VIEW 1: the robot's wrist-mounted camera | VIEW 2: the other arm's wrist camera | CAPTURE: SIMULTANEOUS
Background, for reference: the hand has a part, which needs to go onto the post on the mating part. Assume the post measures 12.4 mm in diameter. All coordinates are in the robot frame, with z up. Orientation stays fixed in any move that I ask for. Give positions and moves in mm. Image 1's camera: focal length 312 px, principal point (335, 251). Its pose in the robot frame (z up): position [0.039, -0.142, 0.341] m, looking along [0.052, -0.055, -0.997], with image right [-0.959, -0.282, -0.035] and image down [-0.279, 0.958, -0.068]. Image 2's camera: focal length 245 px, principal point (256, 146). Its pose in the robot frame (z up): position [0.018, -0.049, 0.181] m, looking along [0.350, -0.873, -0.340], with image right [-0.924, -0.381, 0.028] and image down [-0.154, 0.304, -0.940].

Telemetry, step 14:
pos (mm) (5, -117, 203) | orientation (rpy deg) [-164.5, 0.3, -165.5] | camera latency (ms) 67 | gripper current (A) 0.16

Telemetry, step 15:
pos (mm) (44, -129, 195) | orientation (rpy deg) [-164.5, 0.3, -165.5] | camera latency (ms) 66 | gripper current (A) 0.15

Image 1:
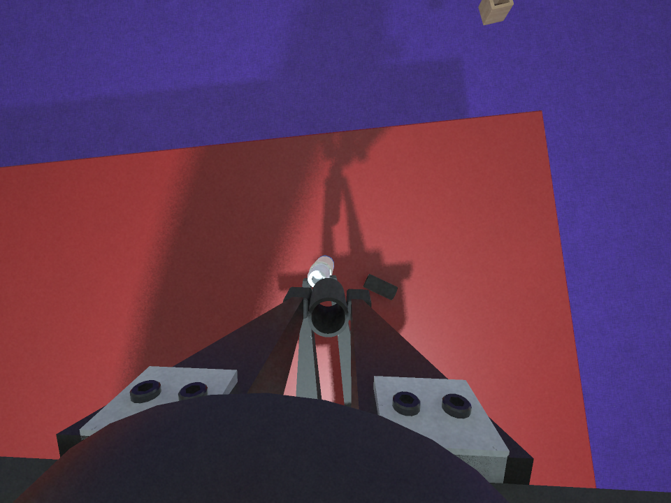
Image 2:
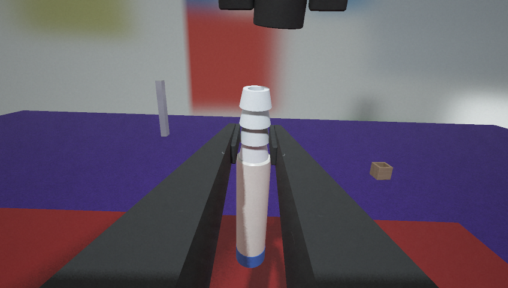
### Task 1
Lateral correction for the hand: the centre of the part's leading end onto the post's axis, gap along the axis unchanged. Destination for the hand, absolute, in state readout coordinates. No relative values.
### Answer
(51, -131, 196)
